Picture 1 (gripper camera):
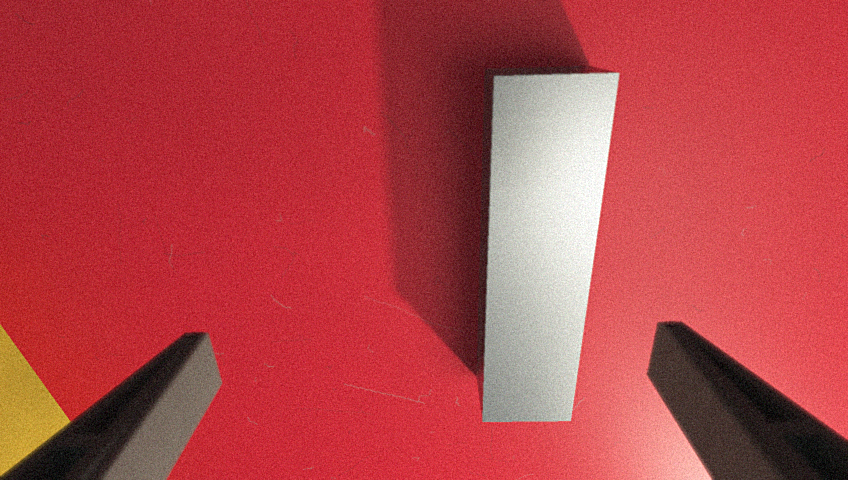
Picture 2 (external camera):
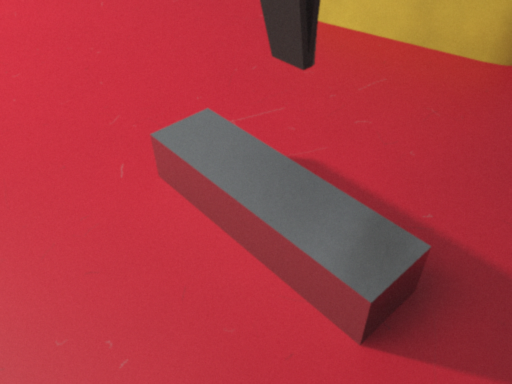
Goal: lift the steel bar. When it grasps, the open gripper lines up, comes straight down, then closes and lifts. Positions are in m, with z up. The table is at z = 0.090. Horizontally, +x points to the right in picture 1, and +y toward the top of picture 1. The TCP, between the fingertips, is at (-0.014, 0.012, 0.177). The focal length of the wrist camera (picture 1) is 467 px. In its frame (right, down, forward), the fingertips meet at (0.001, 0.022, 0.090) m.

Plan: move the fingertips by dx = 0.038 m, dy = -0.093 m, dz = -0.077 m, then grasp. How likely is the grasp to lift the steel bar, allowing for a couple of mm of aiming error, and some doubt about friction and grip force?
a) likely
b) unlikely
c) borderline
b

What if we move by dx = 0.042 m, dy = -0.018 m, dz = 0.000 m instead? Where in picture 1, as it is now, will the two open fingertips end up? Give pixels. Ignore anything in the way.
(432, 427) and (840, 420)

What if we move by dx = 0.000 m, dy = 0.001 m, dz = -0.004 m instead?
(224, 342) and (642, 332)

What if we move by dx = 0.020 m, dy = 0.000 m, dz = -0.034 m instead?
(346, 274) and (671, 265)
